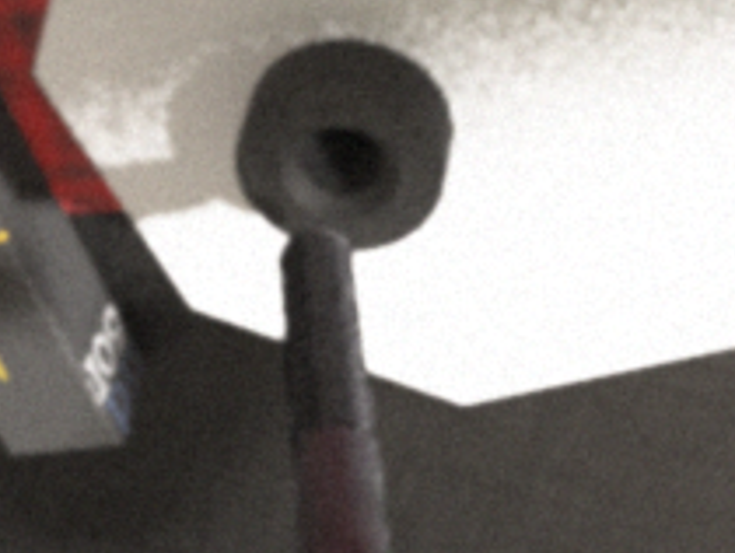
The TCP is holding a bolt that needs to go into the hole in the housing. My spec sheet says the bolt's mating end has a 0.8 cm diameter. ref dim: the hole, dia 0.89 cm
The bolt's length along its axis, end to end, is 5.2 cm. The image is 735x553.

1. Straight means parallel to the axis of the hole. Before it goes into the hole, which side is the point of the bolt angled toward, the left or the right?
It's angled toward the left.
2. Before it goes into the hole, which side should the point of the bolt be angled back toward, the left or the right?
It should be angled back toward the right.
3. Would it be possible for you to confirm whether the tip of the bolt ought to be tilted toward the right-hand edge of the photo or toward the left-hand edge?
It ought to be tilted toward the right-hand edge.
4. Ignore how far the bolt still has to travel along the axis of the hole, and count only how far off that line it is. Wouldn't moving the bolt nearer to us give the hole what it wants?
Yes
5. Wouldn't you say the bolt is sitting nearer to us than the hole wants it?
No
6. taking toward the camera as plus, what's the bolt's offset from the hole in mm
-5 mm
